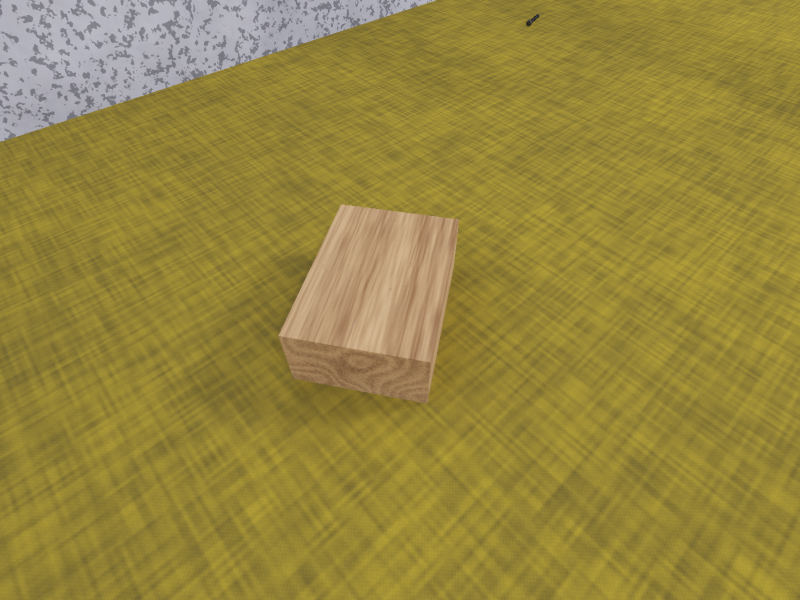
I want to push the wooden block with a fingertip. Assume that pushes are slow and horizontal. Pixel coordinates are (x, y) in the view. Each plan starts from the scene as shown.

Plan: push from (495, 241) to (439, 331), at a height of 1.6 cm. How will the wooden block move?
It slides, and turns clockwise by about 10° (seen from above).

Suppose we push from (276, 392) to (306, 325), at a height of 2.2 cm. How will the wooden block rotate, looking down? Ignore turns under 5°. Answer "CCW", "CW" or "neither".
CW

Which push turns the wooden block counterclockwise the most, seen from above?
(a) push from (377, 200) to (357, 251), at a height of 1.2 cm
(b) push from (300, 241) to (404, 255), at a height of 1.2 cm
(a)
